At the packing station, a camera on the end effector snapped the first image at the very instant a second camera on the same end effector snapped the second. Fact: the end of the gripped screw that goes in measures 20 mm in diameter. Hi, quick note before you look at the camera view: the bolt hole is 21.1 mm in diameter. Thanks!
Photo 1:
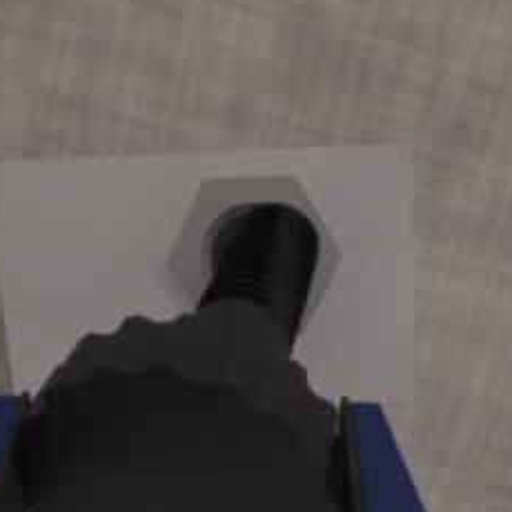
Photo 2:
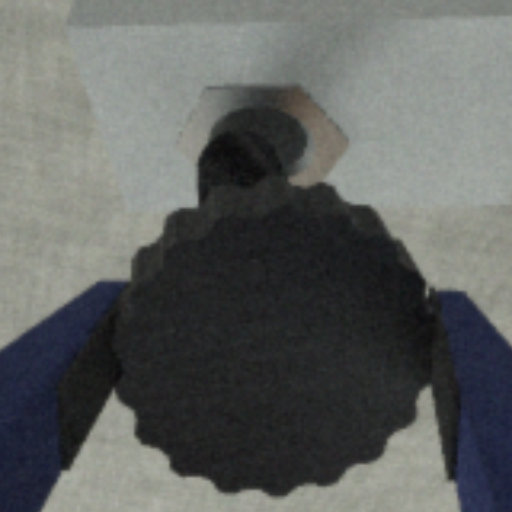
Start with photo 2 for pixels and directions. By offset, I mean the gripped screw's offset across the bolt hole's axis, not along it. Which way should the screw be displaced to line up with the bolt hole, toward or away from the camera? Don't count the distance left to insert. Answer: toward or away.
toward
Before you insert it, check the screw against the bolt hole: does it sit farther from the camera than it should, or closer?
Farther
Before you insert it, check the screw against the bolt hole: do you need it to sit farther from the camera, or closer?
Closer
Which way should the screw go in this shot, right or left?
It should go right.
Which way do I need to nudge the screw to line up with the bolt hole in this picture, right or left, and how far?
Right, 4.9 mm
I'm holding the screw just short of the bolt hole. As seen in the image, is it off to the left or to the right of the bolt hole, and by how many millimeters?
To the left, 4.9 mm
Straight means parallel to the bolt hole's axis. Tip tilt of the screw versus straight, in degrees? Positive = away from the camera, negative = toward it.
+30°
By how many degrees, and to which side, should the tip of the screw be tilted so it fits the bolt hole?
7° to the right
